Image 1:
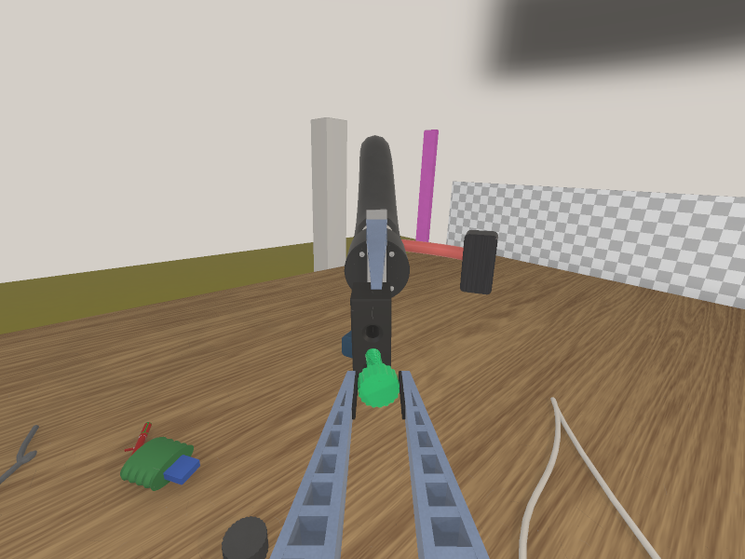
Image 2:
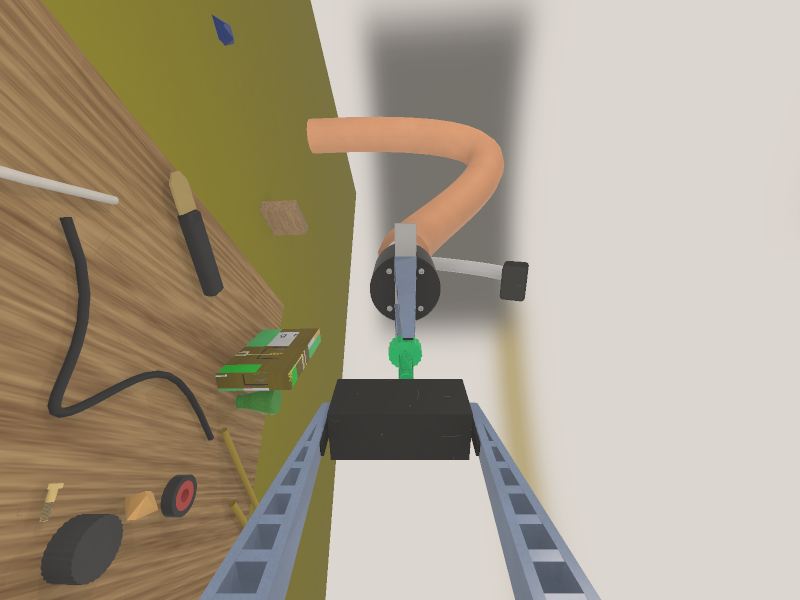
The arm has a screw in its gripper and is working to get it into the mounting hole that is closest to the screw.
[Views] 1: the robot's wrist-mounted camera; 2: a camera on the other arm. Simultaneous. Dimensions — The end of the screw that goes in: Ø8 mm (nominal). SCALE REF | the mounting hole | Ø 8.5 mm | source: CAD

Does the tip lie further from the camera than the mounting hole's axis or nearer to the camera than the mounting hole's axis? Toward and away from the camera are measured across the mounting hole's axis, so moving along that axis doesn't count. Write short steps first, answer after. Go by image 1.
Image 1: tip at [372, 354], mounting hole at [372, 333]
Image 2: tip at [406, 380], mounting hole at [416, 397]
Let g be the gap along the axis, d the offset away from image 1's camera, and s the offset to the right in image 1
s ≈ 0.4 mm
In image 1 it looks 11.2 mm out along the axis: 0.5 g + 0.87 d = 11.2
In image 2 it looks -4.5 mm across the axis (right is positive): -1.0 d + 0.05 s = -4.5
Solving: g = 14.5 mm, d = 4.5 mm
So: further
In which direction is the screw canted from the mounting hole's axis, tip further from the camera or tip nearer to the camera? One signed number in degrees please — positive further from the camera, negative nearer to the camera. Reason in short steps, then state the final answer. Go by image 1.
Tip at [372, 354]
20 mm back along its center line: [377, 378]
If it were straight, that would be at [372, 378]
The difference has a component of 0.2 px further from the camera
At about 1.75 px/mm, that's 0.2 / 1.75 = 0.1 mm
Its tail end leans asin(0.1 / 20) = 0° that way
So: 0
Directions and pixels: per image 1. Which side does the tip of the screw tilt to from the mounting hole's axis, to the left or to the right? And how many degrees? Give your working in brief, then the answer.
Tip at [372, 354]
20 mm back along its center line: [377, 378]
If it were straight, that would be at [372, 378]
The difference has a component of 4.8 px to the right
At about 2.1 px/mm, that's 4.8 / 2.1 = 2.3 mm
Its tail end leans asin(2.3 / 20) = 7° that way, so its tip points to the left
So: 7° left
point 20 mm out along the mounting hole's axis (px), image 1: [372, 352]
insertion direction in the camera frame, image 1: [0.01, -0.35, 0.94]
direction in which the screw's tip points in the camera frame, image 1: [-0.10, -0.36, 0.93]
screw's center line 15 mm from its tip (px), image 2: [405, 362]
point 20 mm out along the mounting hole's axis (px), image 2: [414, 374]
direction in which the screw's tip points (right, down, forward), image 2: [0.01, 0.45, -0.90]
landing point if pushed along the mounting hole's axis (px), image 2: [406, 396]
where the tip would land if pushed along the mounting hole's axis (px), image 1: [373, 340]
